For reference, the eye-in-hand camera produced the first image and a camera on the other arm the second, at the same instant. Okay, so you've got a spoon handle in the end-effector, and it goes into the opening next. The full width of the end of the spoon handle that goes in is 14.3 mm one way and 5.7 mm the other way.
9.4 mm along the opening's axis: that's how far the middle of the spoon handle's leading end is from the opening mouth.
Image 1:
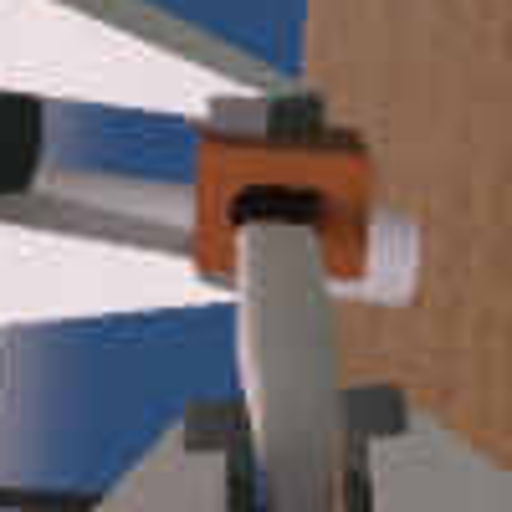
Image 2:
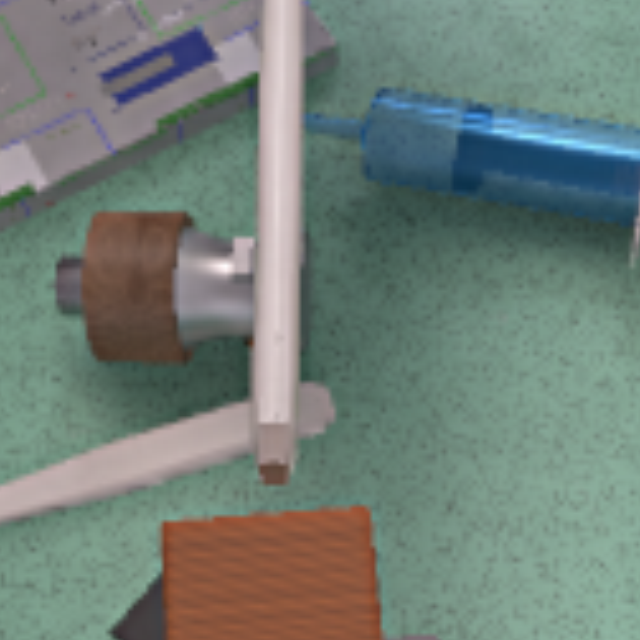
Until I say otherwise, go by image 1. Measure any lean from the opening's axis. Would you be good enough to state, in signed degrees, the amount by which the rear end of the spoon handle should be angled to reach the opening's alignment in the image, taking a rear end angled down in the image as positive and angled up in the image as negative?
-5°
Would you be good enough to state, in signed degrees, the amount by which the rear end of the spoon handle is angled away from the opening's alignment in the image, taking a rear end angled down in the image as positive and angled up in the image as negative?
+5°
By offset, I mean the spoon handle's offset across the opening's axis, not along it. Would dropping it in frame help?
No
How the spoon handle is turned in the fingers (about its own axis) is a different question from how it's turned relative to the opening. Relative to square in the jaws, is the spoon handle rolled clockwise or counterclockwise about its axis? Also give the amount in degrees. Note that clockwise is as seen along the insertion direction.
8 degrees clockwise
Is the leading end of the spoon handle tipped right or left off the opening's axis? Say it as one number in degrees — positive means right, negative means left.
-1
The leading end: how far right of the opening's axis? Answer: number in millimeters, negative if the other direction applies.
-1.1
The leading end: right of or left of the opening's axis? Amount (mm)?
1.1 mm left
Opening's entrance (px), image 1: (282, 214)
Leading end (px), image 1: (277, 232)
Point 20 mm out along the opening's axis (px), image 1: (284, 237)
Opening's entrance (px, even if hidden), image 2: (268, 553)
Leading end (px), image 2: (274, 474)
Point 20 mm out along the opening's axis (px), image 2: (256, 396)
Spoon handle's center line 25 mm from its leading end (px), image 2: (277, 286)
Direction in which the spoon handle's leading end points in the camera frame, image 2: [-0.01, 0.95, -0.30]
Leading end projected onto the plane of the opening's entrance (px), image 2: (279, 550)
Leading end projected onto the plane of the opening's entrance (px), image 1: (276, 222)
